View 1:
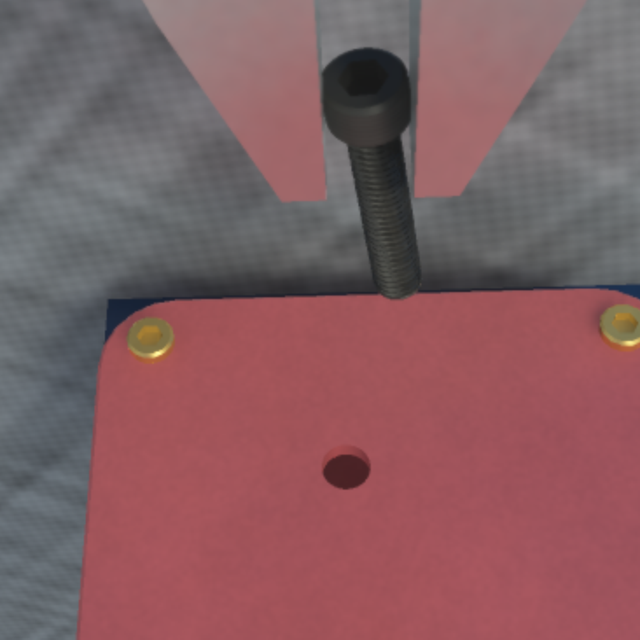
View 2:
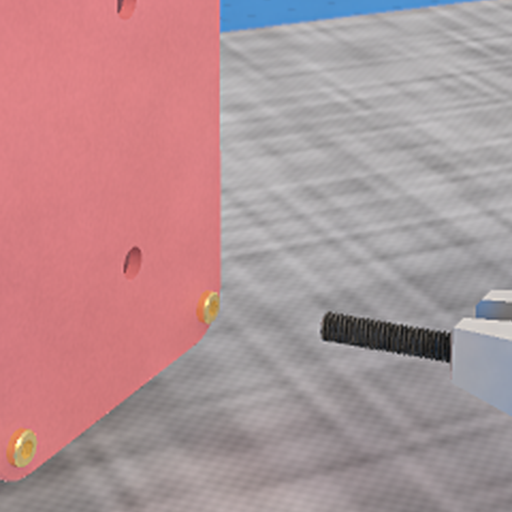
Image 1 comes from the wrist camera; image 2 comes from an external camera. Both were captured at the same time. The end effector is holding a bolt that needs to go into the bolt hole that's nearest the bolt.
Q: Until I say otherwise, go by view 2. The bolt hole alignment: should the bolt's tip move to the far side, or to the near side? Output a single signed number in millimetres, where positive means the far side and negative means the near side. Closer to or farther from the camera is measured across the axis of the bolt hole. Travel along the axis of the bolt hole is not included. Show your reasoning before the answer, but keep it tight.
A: View 2: leading end at [325, 326], bolt hole at [132, 263]
View 1: leading end at [398, 281], bolt hole at [346, 466]
Let g be the gap along the axis, d the offset away from view 2's camera, and s the offset downward in view 2
s ≈ 2.5 mm
In view 2 it looks 25.8 mm out along the axis: 0.87 g + 0.49 d = 25.8
In view 1 it looks 5.0 mm across the axis (right is positive): -0.88 d + 0.48 s = 5.0
Solving: g = 32.1 mm, d = -4.3 mm
Answer: 4.3
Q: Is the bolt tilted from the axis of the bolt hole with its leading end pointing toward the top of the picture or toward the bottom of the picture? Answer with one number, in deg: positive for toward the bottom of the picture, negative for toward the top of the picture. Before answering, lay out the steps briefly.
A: Leading end at [325, 326]
10 mm back along its center line: [399, 339]
If it were straight, that would be at [396, 342]
The difference has a component of 3.6 px toward the top of the picture
At about 7.96 px/mm, that's 3.6 / 7.96 = 0.5 mm
Its tail end leans asin(0.5 / 10) = 3° that way, so its leading end points toward the bottom of the picture
Answer: 3
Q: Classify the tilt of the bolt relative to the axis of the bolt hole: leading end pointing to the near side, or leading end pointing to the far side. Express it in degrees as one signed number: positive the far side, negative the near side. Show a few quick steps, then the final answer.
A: If it were straight, the bolt would be seen about 67° from end-on
It's seen about 72° from end-on
Its tail end leans 72 - 67 = 5° to the far side, so its leading end points to the near side
Answer: -5
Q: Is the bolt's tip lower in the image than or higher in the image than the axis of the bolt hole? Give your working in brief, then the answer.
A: Leading end at [325, 326], bolt hole at [132, 263]
Gap along the axis ≈ 32.1 mm
Pushed straight in, it lands at [113, 278]
Its miss has a component of 18.4 px toward the bottom of the picture
Scale that way ≈ 7.32 px/mm
Offset = 18.4 / 7.32 = 2.5 mm
Answer: Lower
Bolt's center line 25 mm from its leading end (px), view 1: [363, 82]
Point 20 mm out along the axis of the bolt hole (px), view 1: [340, 361]
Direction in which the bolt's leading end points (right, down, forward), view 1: [0.18, 0.60, 0.78]
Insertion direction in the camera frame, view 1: [0.08, 0.61, 0.79]
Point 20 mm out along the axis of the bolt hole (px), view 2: [260, 291]
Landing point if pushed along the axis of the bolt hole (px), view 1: [397, 463]
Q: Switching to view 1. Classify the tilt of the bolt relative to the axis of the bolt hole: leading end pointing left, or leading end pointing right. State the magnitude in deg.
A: Right, 6°
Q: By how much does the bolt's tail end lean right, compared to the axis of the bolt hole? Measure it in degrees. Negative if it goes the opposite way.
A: -6
